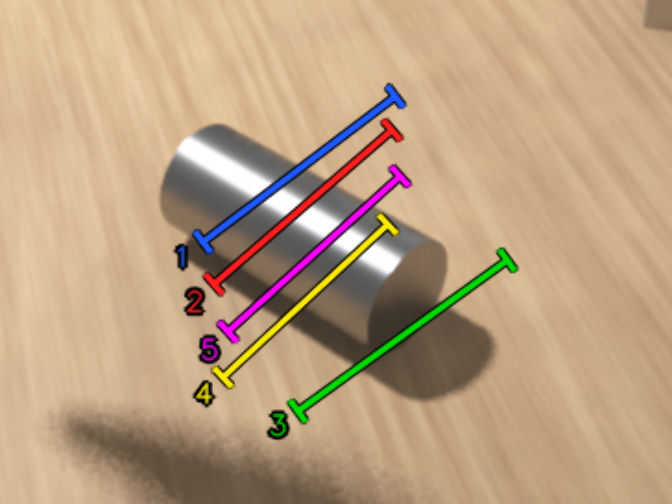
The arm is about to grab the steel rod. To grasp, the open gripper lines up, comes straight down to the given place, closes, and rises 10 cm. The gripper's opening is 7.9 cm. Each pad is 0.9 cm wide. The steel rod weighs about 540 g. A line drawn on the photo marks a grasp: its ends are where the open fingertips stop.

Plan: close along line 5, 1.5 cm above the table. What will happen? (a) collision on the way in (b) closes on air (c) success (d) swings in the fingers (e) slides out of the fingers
c
